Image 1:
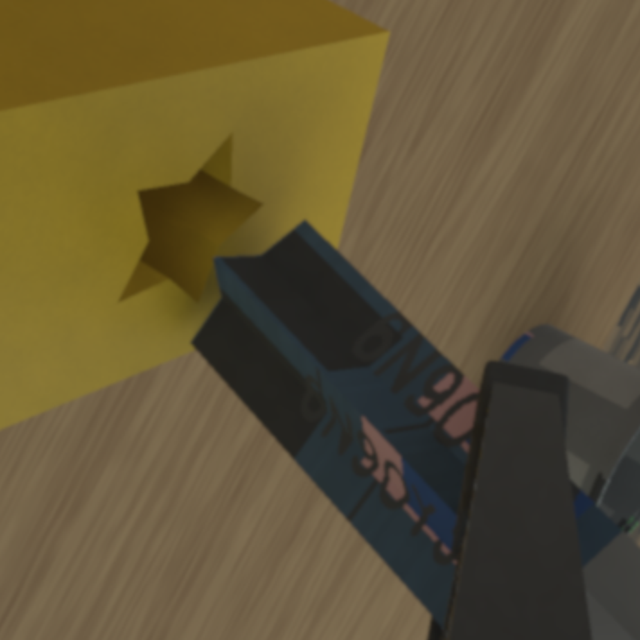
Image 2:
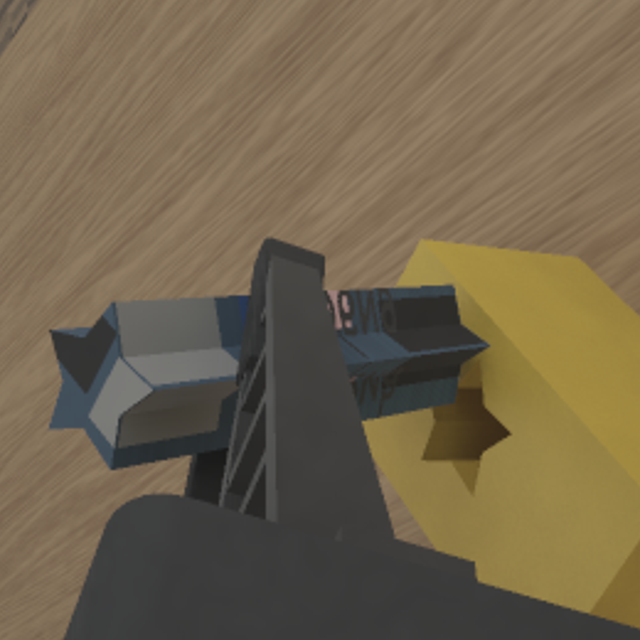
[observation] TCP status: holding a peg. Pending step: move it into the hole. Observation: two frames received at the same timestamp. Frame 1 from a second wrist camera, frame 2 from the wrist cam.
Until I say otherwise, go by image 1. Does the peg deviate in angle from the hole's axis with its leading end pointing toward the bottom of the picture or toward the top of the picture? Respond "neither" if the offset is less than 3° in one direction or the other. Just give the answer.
Up

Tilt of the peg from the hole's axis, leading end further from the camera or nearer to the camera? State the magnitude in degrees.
Further, 9°

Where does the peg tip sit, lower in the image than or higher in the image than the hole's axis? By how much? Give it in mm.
Lower, 2.4 mm

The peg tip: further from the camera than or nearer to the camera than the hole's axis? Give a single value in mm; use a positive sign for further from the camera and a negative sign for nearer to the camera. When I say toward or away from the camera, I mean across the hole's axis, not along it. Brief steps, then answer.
Image 1: leading end at (262, 290), hole at (191, 227)
Image 2: leading end at (438, 342), hole at (461, 425)
Let g be the gap along the axis, d the offset away from image 1's camera, and s the offset downward in image 1
s ≈ 2.4 mm
In image 1 it looks 13.2 mm out along the axis: 0.83 g + 0.57 d = 13.2
In image 2 it looks -16.9 mm across the axis (down is positive): -0.98 d - 0.22 s = -16.9
Solving: g = 4.4 mm, d = 16.7 mm
Final answer: 16.7
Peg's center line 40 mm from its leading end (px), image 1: (425, 461)
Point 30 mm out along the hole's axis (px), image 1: (359, 329)
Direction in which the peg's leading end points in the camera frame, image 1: [-0.65, -0.57, 0.50]
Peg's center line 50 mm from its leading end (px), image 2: (278, 361)
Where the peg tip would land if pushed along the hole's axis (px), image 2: (454, 343)
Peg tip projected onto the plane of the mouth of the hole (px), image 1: (239, 276)

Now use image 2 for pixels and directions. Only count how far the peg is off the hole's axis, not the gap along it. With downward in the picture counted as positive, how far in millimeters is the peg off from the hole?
-16.8 mm
